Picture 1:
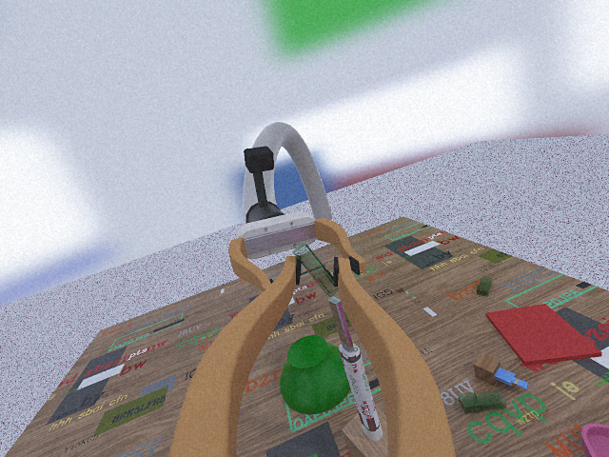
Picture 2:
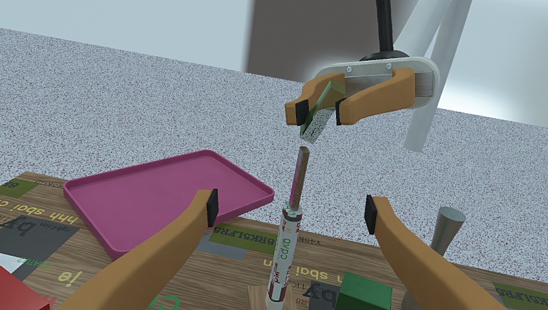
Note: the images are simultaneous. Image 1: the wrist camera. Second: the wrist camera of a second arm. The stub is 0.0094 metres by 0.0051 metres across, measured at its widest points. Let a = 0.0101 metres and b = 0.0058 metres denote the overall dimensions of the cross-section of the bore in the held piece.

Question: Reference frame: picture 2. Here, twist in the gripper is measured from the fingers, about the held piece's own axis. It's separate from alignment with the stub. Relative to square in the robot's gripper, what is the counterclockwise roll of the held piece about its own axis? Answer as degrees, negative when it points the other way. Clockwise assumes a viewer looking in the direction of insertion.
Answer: 24
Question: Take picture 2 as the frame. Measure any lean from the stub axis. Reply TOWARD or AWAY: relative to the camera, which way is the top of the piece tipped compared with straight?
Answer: TOWARD
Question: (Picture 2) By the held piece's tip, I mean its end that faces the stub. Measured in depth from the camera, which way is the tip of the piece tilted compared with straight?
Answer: Away from the camera
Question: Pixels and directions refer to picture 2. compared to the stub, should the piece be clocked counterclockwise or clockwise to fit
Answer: counterclockwise
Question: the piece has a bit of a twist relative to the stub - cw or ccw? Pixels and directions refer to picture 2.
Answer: cw
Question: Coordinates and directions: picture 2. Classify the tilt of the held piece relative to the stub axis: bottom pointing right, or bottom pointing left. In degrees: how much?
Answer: 19° left
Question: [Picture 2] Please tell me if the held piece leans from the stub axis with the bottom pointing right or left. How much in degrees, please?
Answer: 19° left
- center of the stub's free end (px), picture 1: [334, 300]
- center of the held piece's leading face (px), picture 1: [332, 289]
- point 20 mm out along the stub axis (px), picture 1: [326, 275]
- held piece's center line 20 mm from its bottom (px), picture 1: [315, 267]
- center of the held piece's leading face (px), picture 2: [306, 135]
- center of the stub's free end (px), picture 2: [304, 149]
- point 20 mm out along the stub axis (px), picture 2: [310, 119]
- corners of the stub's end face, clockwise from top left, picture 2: [299, 146], [306, 146], [310, 153], [302, 152]
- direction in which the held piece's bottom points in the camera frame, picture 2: [-0.43, 0.72, 0.55]
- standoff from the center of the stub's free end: 8.9 mm
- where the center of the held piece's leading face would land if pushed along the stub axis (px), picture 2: [304, 148]
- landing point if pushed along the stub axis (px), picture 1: [335, 300]
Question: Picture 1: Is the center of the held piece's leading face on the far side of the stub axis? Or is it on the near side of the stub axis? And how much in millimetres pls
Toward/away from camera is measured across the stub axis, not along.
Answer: 1.4 mm to the near side
